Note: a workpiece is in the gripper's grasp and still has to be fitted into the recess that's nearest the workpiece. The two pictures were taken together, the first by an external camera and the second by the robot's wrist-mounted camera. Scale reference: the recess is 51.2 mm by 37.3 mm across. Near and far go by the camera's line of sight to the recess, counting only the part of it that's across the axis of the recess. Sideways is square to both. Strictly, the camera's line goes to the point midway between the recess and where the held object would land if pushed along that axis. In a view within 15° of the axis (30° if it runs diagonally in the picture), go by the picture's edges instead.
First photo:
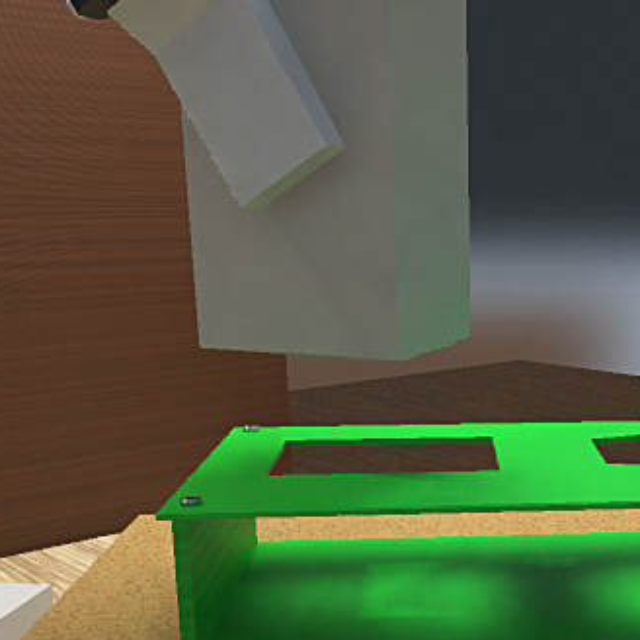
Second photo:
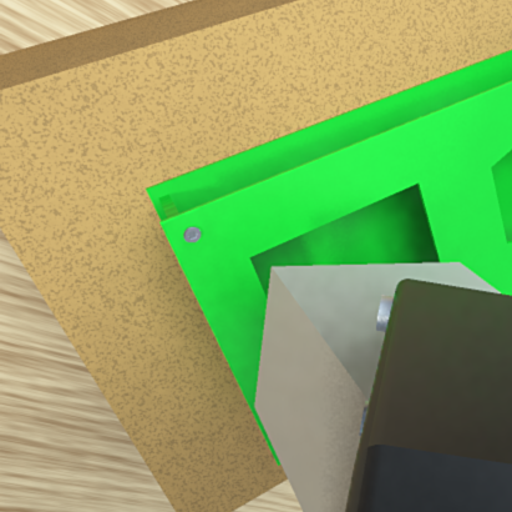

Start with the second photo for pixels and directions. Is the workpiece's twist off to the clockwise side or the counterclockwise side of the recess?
clockwise

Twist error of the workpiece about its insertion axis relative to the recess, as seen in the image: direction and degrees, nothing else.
clockwise 26°

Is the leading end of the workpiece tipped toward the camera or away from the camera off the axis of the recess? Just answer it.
Toward

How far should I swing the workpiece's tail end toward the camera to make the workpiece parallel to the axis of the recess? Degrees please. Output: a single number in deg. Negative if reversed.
2
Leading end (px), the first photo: (339,343)
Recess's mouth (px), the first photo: (386,454)
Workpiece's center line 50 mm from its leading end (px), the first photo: (328,112)
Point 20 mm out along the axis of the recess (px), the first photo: (384,369)
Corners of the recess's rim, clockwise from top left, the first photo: (285,440), (492,436), (500,470), (263,475)
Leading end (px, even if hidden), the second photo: (361,330)
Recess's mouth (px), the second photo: (357,274)
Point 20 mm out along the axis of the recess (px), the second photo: (386,302)
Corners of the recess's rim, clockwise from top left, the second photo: (249,257), (418,182), (447,289), (296,367)
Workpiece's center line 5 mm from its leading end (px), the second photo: (369,339)
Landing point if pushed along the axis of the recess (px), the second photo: (326,289)
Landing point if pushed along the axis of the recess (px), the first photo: (343,455)
